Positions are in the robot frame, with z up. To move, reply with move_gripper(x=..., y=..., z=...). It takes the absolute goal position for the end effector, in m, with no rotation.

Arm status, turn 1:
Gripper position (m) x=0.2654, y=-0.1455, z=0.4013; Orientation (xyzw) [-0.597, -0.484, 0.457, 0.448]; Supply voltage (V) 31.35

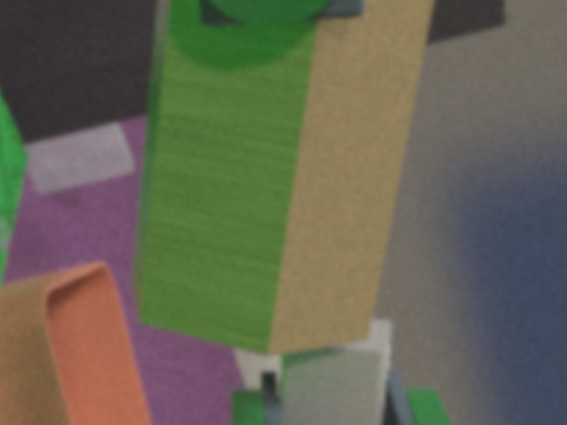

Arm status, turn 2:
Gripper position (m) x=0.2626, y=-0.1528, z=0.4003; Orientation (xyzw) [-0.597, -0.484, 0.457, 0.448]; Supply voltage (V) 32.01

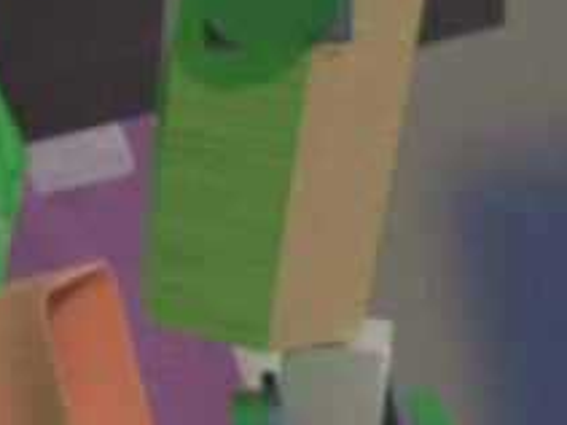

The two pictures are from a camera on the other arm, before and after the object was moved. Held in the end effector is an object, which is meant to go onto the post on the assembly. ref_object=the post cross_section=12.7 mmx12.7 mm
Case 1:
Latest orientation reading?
[-0.597, -0.484, 0.457, 0.448]

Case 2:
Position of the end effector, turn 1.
x=0.2654, y=-0.1455, z=0.4013

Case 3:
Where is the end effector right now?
x=0.2626, y=-0.1528, z=0.4003
